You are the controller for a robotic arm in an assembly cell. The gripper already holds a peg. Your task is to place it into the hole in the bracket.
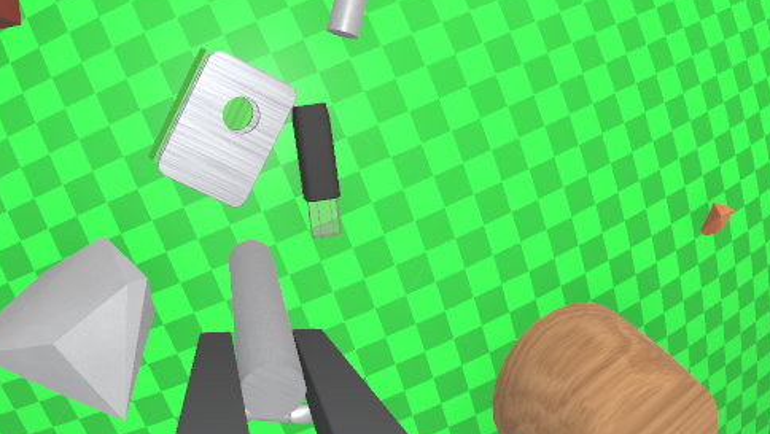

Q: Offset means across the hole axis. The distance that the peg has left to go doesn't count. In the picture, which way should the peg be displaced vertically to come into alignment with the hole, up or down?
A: Up

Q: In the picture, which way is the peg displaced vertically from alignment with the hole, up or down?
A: Down

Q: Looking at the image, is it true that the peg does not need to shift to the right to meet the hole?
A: No

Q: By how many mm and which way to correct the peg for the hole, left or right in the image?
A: 2.3 mm right

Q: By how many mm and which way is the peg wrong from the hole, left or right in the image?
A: 2.3 mm left

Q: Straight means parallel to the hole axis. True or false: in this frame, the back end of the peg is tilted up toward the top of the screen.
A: False

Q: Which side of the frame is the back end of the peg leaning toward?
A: Left

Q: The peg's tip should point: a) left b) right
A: a

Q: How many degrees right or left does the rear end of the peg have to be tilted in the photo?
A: 4° right.
